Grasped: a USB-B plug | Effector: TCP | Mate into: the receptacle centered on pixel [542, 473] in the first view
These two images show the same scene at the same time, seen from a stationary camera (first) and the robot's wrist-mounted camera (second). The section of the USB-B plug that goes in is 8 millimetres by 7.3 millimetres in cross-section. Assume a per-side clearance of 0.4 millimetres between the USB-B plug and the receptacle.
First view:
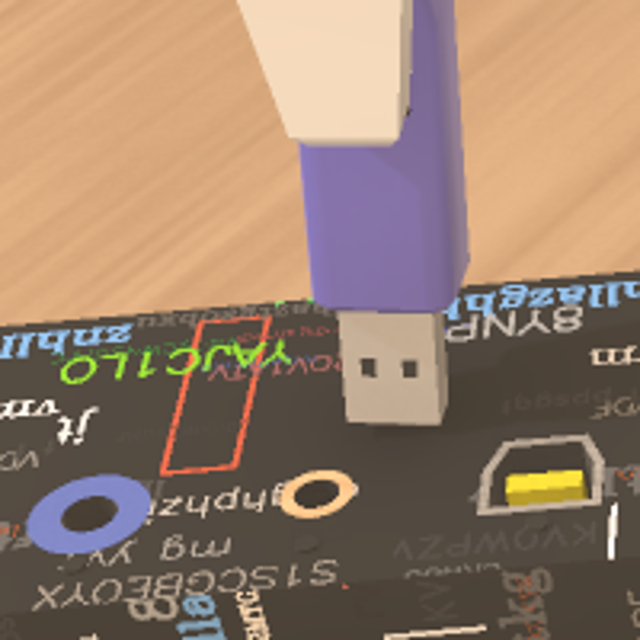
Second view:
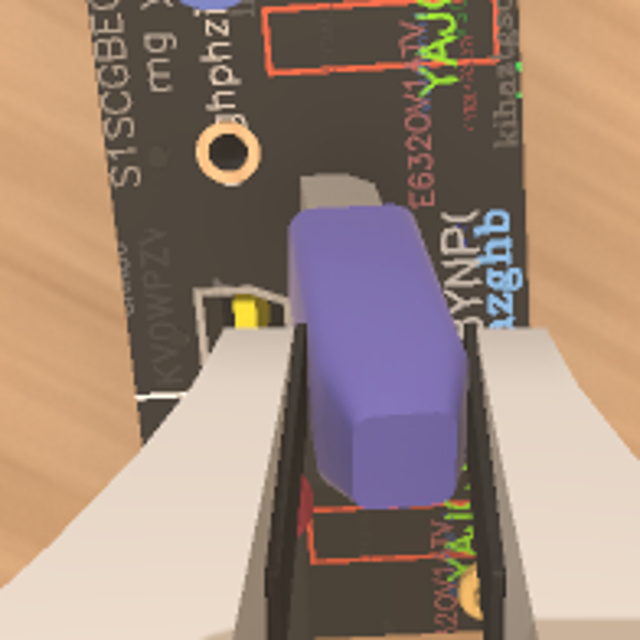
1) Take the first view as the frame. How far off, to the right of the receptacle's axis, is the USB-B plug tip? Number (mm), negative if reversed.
-10.3
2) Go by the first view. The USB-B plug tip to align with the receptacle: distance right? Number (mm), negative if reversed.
10.3
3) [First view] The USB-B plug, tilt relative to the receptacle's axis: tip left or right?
left
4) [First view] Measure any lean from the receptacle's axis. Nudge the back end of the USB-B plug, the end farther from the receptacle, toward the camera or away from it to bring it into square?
Toward the camera
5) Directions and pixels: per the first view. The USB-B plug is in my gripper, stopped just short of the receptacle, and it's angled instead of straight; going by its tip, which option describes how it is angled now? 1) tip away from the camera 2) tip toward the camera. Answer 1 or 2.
2
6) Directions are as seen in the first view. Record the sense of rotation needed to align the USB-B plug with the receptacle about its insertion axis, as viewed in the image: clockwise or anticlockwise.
anticlockwise
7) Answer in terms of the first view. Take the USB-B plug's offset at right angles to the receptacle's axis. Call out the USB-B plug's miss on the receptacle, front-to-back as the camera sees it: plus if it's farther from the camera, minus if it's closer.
+12.8 mm
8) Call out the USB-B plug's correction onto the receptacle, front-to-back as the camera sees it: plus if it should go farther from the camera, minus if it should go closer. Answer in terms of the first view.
-12.8 mm
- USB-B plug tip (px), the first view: (401, 404)
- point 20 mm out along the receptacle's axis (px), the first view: (502, 285)
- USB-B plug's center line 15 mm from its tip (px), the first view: (390, 252)
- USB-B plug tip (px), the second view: (337, 211)
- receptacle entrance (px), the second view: (246, 334)
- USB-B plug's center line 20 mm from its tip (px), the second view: (362, 305)
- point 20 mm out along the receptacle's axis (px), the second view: (223, 422)
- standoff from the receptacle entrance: 0.9 mm
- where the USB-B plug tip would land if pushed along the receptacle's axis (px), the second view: (337, 208)
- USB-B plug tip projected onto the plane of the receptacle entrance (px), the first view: (403, 412)
